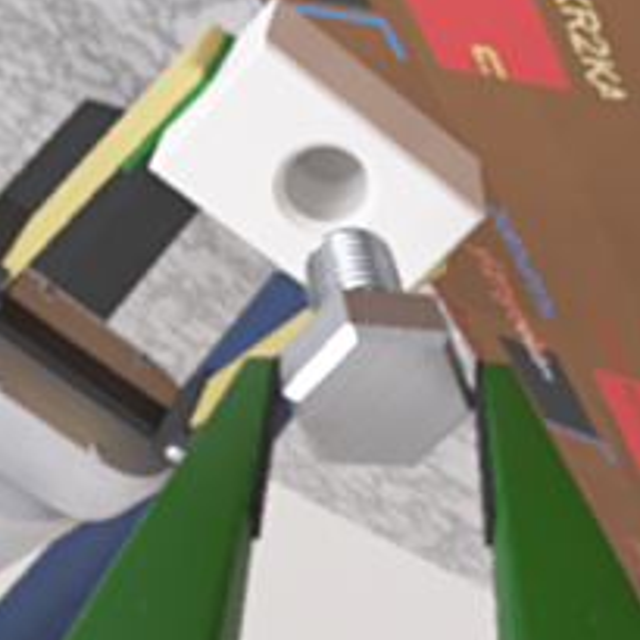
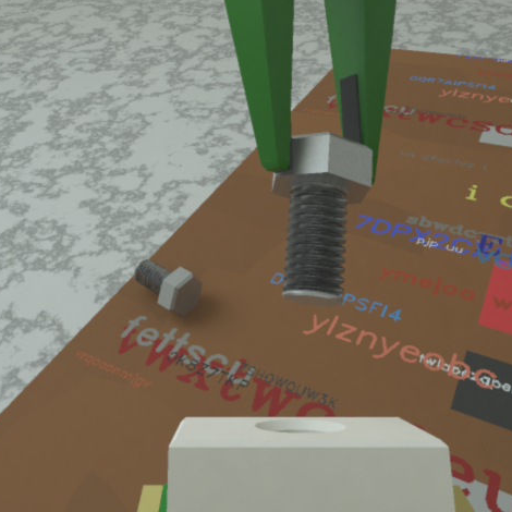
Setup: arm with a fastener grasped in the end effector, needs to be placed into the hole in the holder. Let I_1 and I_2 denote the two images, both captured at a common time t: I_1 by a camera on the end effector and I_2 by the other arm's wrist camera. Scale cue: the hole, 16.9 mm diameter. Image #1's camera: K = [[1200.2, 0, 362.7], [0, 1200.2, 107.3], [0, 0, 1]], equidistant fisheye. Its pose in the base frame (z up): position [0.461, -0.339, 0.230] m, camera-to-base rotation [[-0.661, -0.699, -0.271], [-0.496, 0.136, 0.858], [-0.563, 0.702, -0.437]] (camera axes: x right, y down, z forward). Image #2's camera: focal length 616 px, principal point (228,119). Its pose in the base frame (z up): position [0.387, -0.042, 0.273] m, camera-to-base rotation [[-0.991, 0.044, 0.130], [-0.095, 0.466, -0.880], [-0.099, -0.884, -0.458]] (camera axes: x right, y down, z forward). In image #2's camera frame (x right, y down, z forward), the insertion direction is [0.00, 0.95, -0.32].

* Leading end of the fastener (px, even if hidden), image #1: (348,264)
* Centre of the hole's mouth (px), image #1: (326,189)
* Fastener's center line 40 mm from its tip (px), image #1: (383,402)
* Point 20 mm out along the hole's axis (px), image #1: (319,239)
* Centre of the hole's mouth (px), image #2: (299,425)
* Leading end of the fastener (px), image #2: (312,300)
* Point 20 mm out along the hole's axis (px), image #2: (296,334)
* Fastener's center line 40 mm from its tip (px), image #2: (321,153)
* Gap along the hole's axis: 27.8 mm
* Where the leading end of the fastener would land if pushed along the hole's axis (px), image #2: (317,423)
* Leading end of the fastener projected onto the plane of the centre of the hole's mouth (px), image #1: (354,192)
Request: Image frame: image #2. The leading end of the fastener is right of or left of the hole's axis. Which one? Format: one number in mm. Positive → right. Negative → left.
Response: +4.1
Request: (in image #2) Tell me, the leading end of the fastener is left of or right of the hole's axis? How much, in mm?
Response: Right, 4.1 mm
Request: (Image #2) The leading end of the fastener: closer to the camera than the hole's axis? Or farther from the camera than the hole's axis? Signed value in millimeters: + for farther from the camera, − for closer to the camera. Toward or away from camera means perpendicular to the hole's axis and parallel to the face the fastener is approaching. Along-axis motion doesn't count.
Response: +3.8
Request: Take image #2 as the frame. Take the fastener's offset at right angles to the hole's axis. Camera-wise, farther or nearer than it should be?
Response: Farther
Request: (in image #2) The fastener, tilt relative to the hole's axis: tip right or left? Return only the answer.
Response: Left
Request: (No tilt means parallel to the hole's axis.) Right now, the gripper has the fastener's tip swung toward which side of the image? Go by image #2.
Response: Left
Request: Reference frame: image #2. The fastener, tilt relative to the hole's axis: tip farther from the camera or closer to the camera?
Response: Closer
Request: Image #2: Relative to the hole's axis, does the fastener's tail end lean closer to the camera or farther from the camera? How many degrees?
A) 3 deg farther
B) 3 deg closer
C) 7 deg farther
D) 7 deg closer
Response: C
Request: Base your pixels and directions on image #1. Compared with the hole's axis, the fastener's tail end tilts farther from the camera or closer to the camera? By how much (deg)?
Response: Closer, 1 deg
